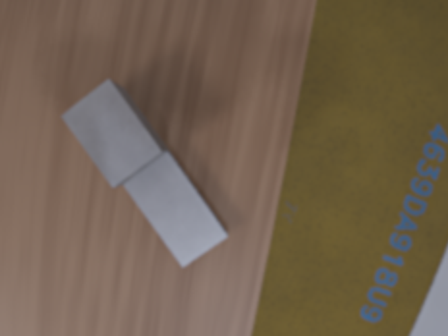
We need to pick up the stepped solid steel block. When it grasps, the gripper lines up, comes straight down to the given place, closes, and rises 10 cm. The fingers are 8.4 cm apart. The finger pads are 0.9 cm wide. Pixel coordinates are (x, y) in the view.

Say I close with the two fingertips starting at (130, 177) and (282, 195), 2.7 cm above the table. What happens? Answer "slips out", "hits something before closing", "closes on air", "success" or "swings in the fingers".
hits something before closing
